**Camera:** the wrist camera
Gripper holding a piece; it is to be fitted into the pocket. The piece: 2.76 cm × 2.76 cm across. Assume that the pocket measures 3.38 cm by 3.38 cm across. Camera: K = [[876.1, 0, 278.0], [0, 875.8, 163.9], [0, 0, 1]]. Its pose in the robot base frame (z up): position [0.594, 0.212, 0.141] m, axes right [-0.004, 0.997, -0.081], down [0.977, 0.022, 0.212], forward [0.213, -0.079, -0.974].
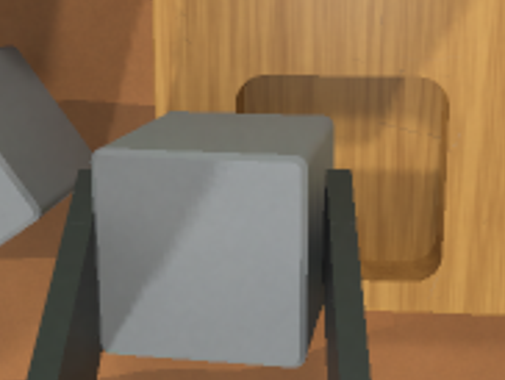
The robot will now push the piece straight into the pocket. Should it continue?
No. Swing the piece's rear end 4.7° right, pivoting on its leading end. Shift the piece 14.7 mm right and 2.8 mm up in the image. Then guide it straight in.
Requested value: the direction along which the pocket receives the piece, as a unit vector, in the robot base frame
[0.00, 0.00, -1.00]
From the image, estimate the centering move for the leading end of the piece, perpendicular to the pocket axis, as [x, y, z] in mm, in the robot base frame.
[-2.8, 14.7, 0.0]
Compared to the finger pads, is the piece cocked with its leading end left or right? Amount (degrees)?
Right, 9.6°
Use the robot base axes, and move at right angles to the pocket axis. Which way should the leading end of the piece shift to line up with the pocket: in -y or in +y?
+y
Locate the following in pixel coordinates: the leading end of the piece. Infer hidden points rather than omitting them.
(248, 197)
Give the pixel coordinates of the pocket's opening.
(339, 180)
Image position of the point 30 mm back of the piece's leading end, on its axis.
(203, 253)
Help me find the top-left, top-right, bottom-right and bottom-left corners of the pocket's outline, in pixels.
(235, 74), (450, 77), (441, 283), (236, 276)
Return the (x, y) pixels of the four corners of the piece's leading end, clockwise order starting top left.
(168, 115), (330, 120), (327, 278), (172, 269)
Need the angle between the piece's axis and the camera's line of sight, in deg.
18.1°
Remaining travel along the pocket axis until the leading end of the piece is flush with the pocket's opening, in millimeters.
Unclear from nearly end-on: roughly 0 to 10 mm. A side view would help.
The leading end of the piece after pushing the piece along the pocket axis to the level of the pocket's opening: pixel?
(249, 195)
